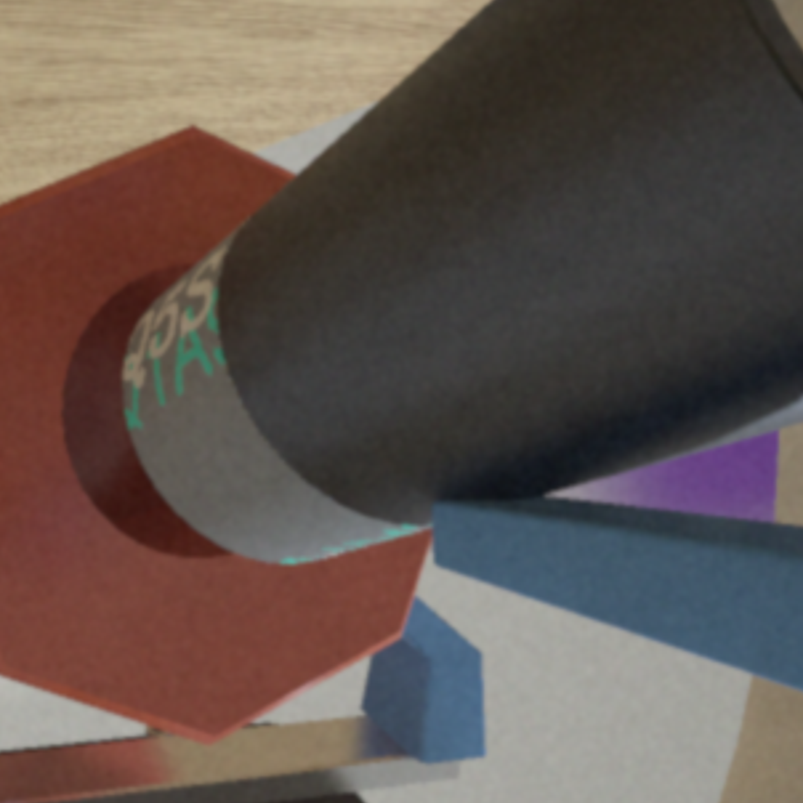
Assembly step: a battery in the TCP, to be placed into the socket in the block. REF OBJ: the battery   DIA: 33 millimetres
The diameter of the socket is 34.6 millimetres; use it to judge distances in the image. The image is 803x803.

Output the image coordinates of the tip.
(259, 412)
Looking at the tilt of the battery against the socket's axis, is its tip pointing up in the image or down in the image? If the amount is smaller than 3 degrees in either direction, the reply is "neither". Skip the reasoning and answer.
Down
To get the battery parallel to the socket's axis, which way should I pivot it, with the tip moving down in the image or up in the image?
Up
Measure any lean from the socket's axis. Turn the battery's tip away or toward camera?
away
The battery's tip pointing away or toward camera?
toward
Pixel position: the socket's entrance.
(203, 410)
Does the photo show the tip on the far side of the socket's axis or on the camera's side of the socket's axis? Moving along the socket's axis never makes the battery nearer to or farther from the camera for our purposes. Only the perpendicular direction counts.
Far side
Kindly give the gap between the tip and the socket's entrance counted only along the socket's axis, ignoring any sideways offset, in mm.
8.1 mm
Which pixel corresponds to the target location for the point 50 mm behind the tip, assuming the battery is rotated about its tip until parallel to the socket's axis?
(719, 421)
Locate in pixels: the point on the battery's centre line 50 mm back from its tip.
(736, 147)
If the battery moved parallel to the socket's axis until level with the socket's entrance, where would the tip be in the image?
(224, 411)
